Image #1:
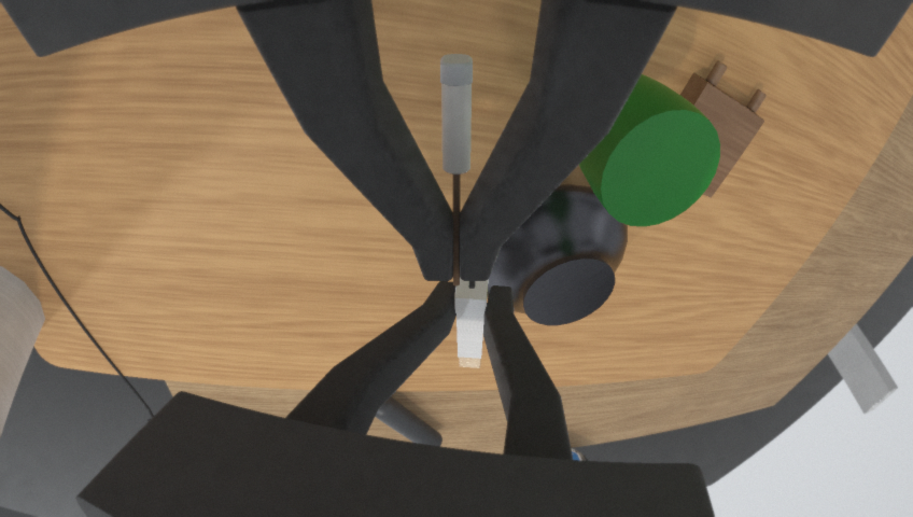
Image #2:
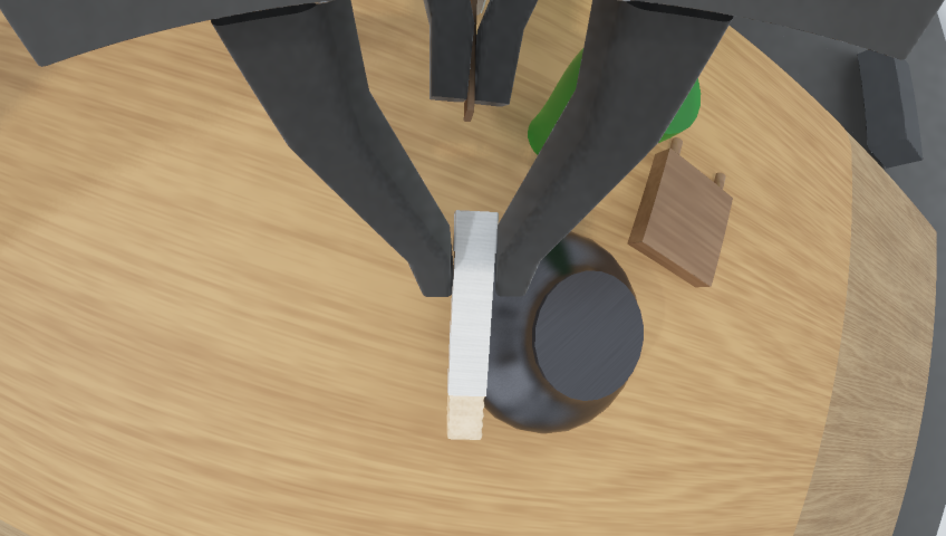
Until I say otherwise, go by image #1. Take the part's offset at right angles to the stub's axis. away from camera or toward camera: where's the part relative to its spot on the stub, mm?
away from camera, 22.0 mm
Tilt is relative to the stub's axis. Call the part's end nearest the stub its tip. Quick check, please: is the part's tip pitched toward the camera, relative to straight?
Yes
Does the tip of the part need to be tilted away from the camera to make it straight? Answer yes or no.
yes
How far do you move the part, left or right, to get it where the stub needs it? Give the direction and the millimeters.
5.5 mm left
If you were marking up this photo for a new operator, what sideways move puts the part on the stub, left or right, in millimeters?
Left, 5.5 mm
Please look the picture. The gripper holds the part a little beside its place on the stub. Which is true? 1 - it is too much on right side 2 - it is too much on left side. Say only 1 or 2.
1
